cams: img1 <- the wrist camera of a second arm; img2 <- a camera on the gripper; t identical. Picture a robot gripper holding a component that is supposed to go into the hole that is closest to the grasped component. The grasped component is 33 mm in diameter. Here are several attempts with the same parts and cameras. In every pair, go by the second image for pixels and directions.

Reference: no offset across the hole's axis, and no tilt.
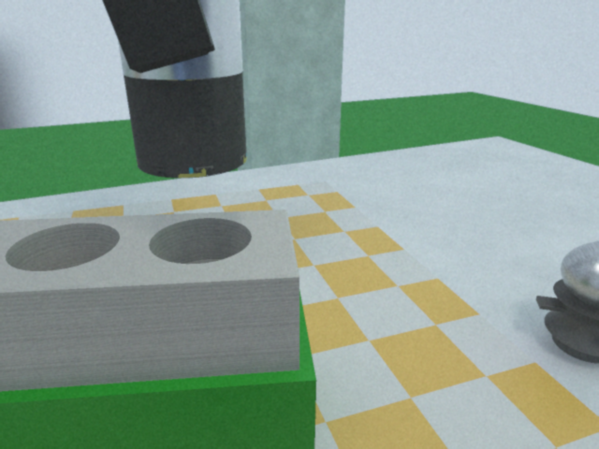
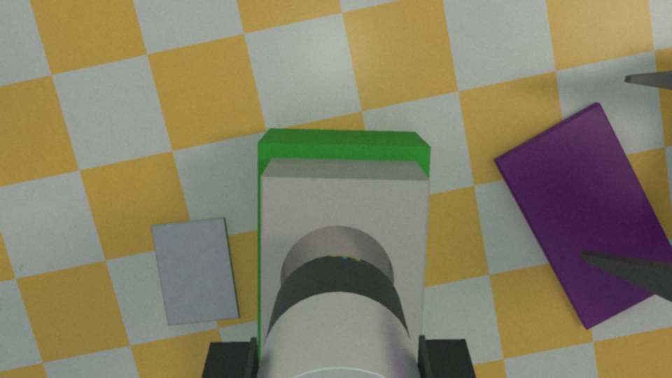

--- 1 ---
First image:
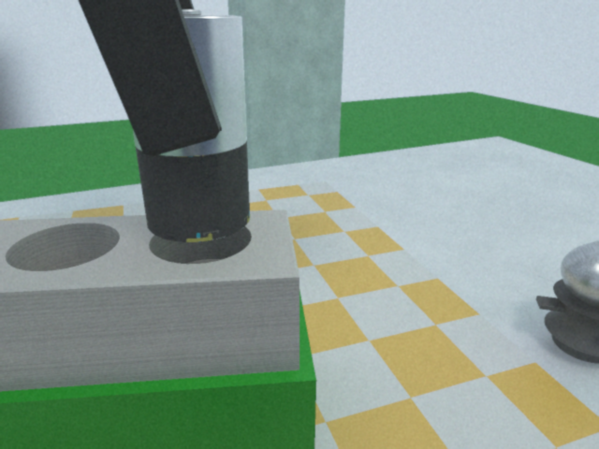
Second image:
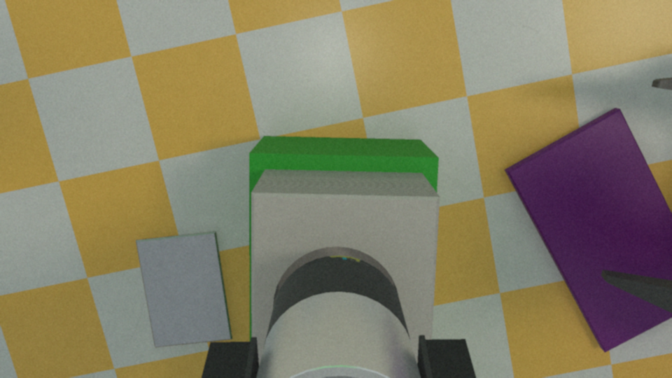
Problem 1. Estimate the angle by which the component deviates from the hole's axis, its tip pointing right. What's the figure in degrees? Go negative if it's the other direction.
-0.1
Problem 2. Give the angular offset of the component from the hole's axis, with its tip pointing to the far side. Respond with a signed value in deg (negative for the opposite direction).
0.3
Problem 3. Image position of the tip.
[337, 317]
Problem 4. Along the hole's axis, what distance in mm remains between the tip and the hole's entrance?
7.1 mm

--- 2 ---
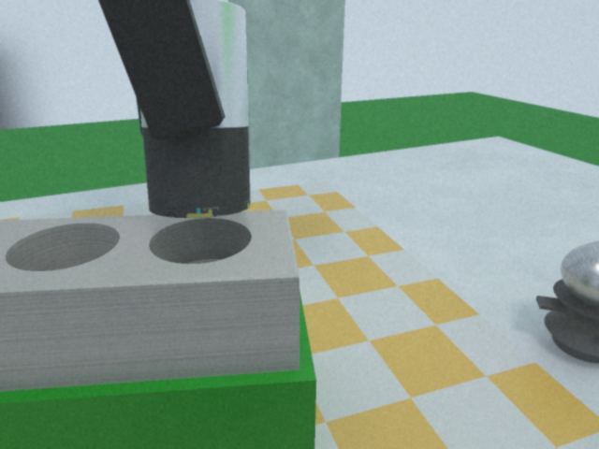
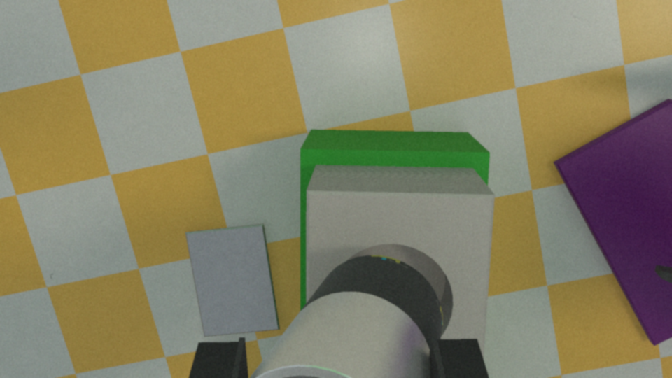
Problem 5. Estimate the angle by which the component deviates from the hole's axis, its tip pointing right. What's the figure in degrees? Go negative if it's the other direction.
11.2
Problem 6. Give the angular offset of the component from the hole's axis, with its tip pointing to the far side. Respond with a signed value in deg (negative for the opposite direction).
2.0
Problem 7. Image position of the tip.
[377, 316]
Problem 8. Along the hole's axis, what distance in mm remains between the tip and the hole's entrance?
9.8 mm

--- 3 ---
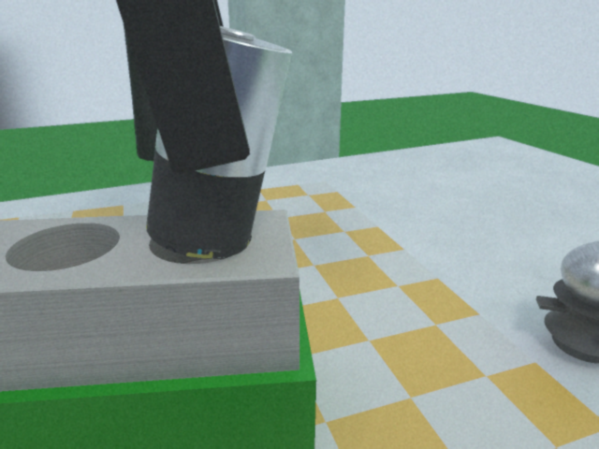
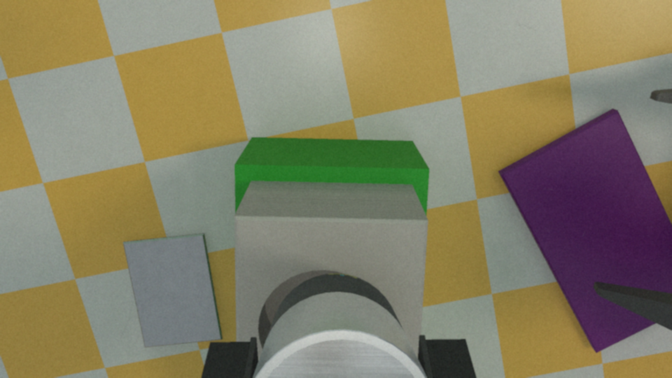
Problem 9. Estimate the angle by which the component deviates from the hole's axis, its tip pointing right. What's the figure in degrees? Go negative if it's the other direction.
-0.5
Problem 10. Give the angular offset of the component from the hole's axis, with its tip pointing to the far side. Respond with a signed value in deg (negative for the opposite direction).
13.7
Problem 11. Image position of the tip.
[335, 337]
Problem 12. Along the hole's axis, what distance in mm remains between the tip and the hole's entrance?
3.8 mm

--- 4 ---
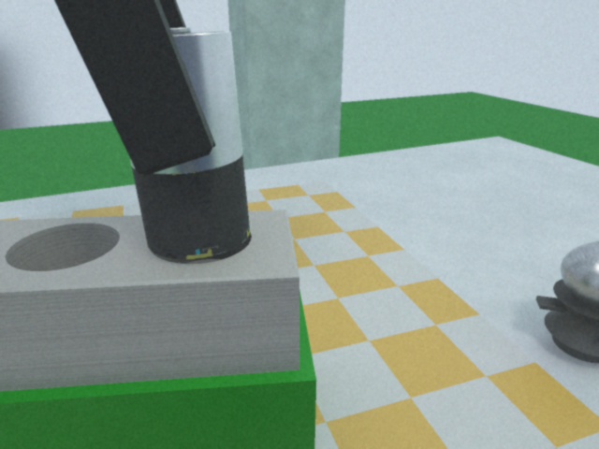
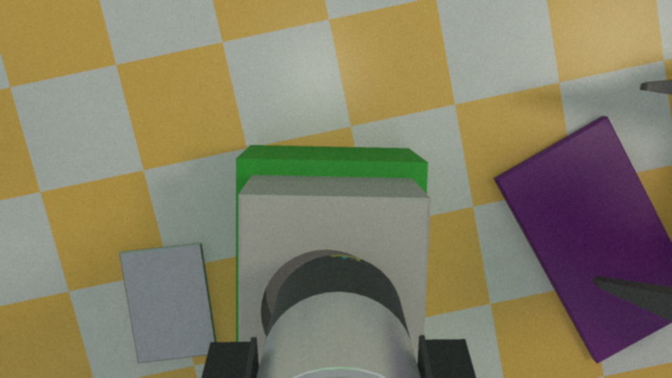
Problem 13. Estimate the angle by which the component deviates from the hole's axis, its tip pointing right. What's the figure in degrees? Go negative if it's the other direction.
1.4
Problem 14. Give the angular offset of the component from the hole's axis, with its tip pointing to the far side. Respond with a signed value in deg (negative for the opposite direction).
-2.4
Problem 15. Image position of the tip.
[337, 316]
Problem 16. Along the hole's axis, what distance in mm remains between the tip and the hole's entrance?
2.6 mm

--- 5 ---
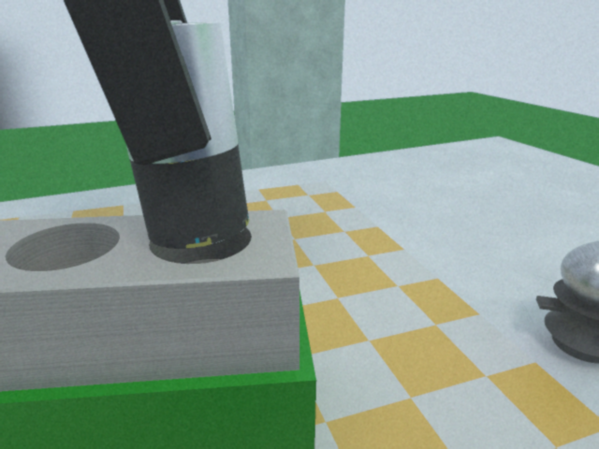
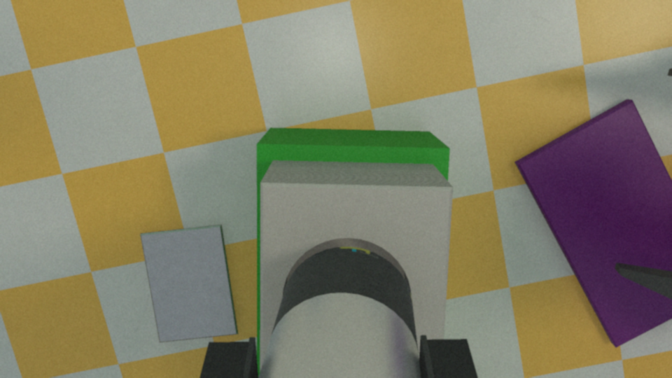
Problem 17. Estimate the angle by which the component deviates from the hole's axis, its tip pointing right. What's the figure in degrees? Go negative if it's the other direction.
3.6
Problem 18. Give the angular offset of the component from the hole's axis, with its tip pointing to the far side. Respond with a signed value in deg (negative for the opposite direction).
-4.8
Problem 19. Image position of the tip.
[347, 306]
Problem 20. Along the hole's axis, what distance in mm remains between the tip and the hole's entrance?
4.2 mm
